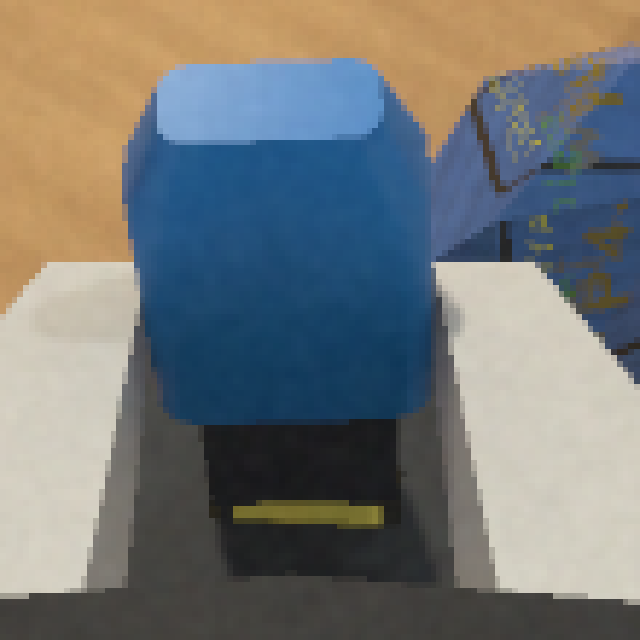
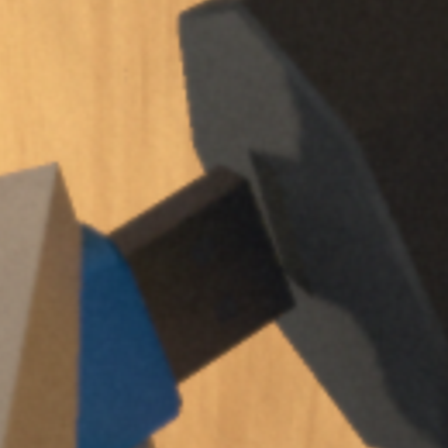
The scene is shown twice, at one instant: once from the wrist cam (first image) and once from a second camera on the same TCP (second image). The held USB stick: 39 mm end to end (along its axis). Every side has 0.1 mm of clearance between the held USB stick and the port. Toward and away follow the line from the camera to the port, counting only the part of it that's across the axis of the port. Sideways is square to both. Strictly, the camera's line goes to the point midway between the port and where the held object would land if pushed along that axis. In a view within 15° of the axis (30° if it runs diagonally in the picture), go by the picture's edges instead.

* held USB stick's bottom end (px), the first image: (305, 474)
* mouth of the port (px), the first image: (306, 492)
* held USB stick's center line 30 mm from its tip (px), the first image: (278, 196)
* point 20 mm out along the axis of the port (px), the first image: (304, 294)
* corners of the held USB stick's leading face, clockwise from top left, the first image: (212, 446), (398, 440), (400, 502), (211, 508)
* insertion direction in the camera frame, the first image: [0.01, 0.70, 0.71]
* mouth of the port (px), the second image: (280, 223)
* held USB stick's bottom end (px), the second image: (259, 234)
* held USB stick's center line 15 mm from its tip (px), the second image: (100, 336)
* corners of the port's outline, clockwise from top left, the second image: (246, 145), (274, 167), (314, 300), (286, 276)
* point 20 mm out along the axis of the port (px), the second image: (54, 341)
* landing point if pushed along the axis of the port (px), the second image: (280, 223)
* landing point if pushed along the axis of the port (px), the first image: (305, 491)
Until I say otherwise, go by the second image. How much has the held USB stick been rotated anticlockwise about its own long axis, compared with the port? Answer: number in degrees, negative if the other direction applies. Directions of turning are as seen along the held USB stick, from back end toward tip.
3
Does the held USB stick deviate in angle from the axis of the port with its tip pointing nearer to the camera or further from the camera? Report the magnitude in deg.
further, 4°
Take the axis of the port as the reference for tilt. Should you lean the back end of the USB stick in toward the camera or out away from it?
away
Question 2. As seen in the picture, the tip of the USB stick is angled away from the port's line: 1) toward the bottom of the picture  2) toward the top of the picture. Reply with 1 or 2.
2
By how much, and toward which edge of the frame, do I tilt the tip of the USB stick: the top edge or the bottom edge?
5° toward the bottom edge
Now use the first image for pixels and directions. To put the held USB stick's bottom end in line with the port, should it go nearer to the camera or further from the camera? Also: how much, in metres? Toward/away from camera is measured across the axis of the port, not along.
nearer, 0.0001 m
